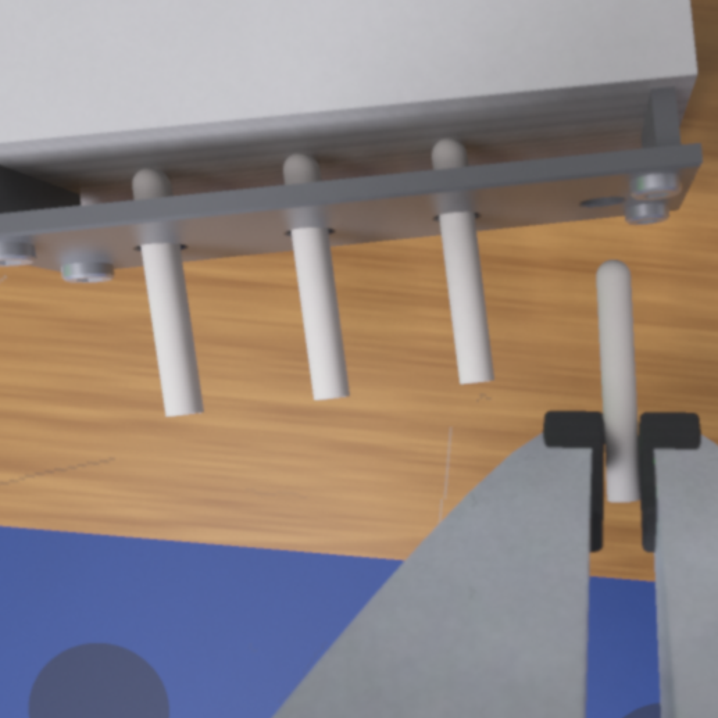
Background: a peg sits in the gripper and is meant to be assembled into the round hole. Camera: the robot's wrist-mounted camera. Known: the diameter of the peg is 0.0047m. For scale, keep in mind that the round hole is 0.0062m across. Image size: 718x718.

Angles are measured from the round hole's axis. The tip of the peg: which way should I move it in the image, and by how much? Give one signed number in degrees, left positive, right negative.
3.6°
